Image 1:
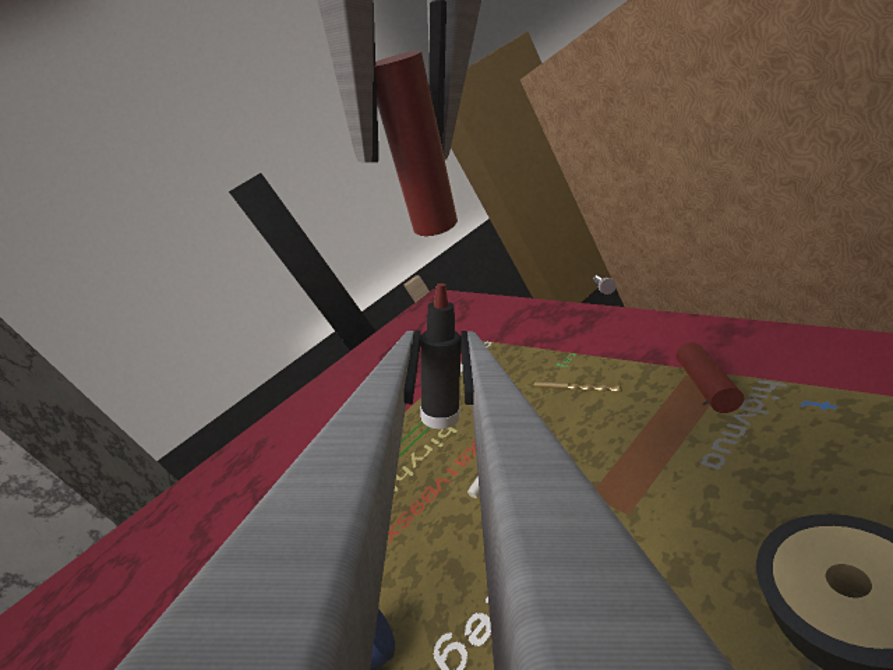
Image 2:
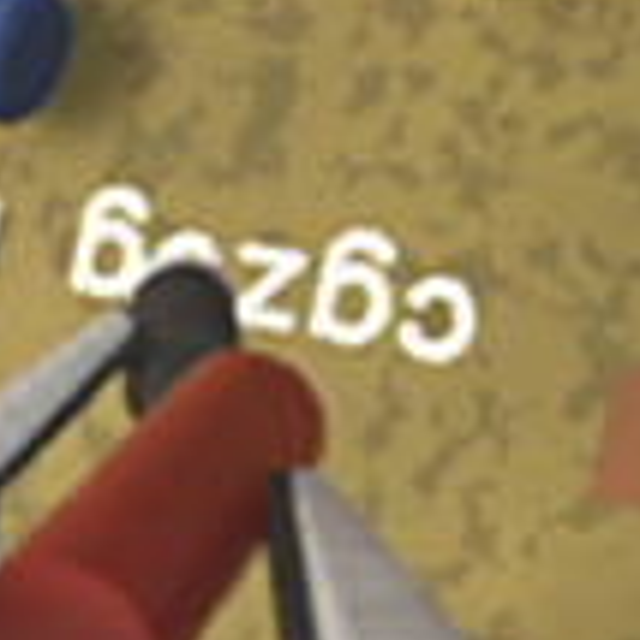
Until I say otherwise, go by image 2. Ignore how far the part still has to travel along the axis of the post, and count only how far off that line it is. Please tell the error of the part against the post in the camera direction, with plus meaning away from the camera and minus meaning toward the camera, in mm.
-8 mm
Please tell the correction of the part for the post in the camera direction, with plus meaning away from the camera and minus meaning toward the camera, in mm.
+8 mm
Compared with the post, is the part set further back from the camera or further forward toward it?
Further forward
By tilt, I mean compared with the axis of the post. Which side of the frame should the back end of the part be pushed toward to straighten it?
Right
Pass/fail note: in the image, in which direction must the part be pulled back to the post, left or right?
Left
